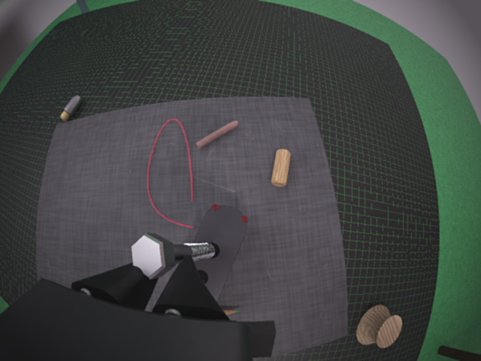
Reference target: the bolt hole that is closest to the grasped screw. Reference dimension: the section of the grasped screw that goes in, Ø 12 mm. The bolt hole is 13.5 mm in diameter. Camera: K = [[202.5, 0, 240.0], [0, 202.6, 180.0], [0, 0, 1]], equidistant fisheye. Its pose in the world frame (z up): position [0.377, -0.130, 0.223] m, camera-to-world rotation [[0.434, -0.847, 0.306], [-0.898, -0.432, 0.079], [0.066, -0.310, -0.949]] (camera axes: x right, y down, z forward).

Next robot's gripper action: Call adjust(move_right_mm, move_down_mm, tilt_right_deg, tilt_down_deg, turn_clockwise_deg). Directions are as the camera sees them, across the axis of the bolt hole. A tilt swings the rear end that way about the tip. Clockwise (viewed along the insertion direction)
adjust(2.0, -0.1, 16, -1, 0)
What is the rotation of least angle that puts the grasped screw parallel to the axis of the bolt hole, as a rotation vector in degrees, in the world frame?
[13, 8, 0]
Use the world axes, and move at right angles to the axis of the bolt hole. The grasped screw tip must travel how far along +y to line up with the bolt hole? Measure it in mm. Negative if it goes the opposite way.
-1.8
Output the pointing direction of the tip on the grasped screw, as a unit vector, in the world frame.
[0.14, -0.23, -0.96]
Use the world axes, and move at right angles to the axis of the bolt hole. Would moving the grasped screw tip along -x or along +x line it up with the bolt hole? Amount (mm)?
+x, 1.0 mm
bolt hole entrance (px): (211, 250)
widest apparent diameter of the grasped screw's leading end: 14 px
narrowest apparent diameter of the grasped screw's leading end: 13 px
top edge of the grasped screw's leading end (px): (208, 243)
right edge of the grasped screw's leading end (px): (215, 251)
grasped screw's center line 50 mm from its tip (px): (177, 253)
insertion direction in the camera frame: [-0.07, 0.31, 0.95]
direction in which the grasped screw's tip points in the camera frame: [0.20, 0.28, 0.94]
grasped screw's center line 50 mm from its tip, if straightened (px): (200, 253)
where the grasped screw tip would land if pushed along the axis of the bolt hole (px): (209, 250)
